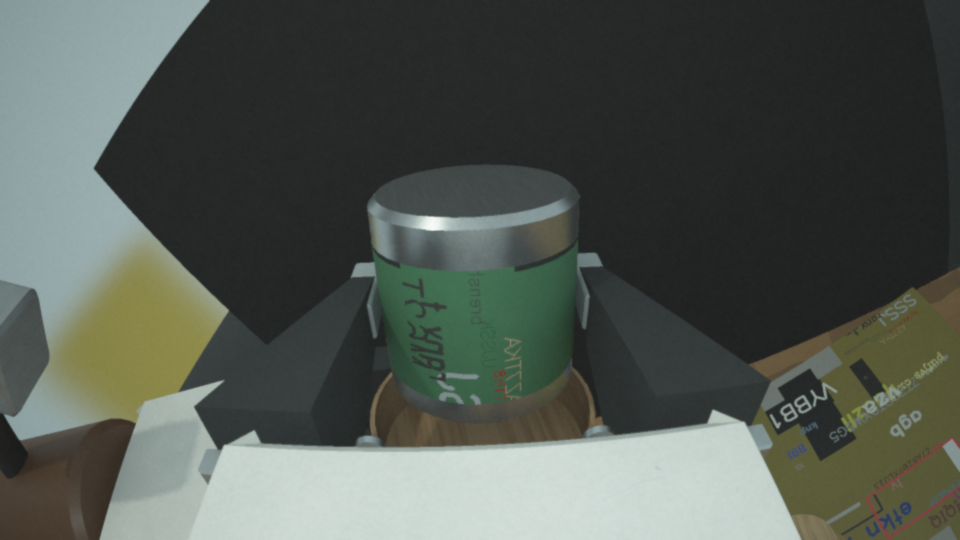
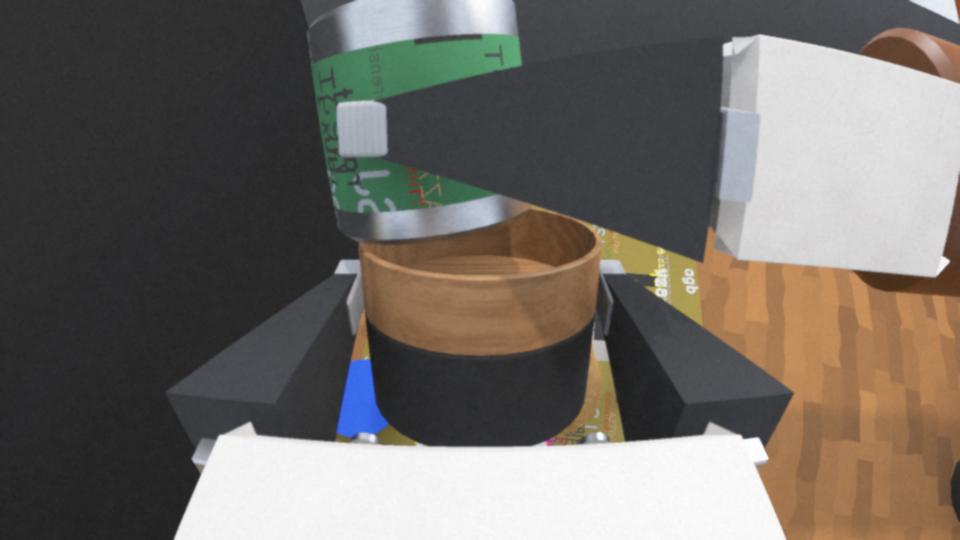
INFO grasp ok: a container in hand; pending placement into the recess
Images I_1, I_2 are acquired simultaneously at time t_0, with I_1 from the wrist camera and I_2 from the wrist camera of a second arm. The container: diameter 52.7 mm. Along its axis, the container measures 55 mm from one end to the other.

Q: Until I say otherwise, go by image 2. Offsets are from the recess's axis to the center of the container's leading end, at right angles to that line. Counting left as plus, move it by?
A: -11.3 mm

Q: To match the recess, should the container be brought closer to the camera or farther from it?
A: Closer

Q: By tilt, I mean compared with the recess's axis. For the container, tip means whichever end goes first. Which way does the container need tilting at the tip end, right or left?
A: Left

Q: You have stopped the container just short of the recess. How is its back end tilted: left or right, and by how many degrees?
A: Left, 6°

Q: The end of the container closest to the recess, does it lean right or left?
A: It leans right.
